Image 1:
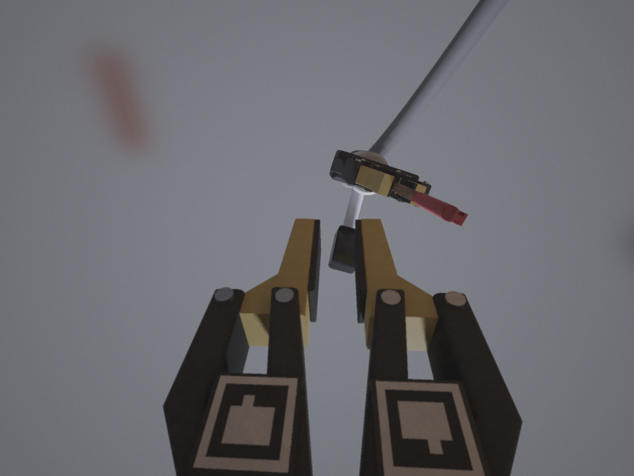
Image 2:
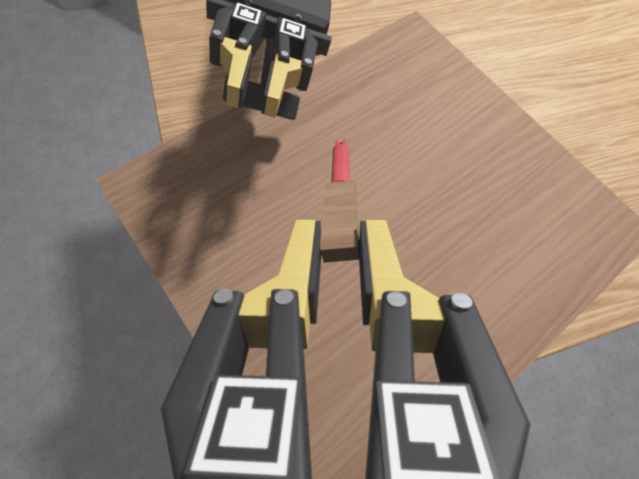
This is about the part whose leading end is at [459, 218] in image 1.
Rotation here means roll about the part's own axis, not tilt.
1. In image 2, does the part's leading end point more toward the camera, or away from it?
Away
